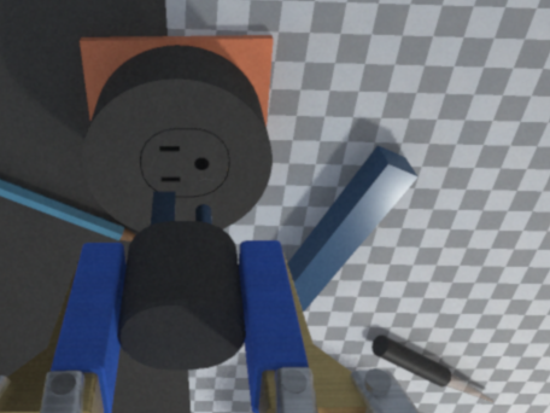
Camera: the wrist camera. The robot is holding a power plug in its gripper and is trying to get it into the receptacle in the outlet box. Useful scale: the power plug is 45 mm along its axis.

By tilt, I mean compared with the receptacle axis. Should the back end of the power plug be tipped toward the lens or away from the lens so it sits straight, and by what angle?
Toward the lens, 2°
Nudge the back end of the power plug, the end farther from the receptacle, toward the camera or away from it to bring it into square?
Toward the camera
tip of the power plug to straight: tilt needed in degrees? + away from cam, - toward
+2°
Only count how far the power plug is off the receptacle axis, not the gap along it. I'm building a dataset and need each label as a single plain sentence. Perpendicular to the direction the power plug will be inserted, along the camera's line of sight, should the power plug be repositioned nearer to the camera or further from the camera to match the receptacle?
It should be repositioned further from the camera.
